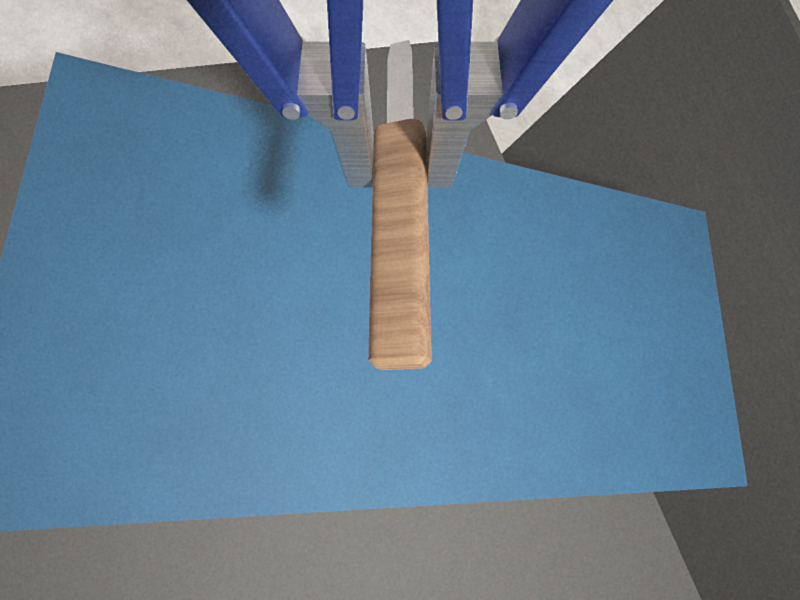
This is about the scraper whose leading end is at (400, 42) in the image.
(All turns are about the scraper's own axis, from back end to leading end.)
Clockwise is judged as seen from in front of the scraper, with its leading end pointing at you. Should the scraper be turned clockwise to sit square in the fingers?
no
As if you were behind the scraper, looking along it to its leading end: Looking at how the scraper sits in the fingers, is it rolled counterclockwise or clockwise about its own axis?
counterclockwise
